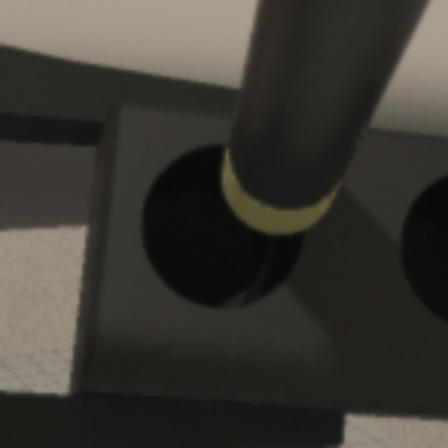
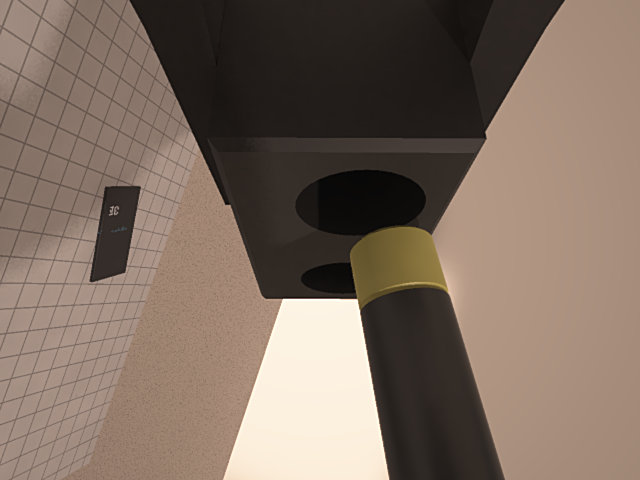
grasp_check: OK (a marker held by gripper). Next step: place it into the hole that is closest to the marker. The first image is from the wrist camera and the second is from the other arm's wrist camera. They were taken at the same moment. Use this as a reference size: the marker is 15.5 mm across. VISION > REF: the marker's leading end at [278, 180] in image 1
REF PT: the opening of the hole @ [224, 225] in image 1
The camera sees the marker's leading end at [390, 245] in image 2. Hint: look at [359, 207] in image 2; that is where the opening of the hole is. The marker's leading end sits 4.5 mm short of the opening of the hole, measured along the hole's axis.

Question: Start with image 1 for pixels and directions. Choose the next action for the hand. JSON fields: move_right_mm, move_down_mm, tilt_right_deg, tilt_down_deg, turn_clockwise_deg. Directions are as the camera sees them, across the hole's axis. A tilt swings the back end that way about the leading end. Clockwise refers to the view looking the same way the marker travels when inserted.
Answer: {"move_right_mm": -6.8, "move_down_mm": 5.7, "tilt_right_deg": 5, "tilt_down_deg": 7, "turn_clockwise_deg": 0}
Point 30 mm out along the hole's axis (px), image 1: [262, 188]
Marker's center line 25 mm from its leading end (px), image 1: [299, 120]
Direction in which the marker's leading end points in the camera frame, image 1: [-0.13, 0.38, 0.92]
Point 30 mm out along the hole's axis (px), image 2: [368, 384]
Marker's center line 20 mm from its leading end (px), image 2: [415, 350]
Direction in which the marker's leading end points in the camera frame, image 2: [-0.11, -0.85, 0.52]
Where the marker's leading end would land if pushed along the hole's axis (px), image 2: [388, 224]
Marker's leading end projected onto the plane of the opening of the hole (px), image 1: [272, 186]
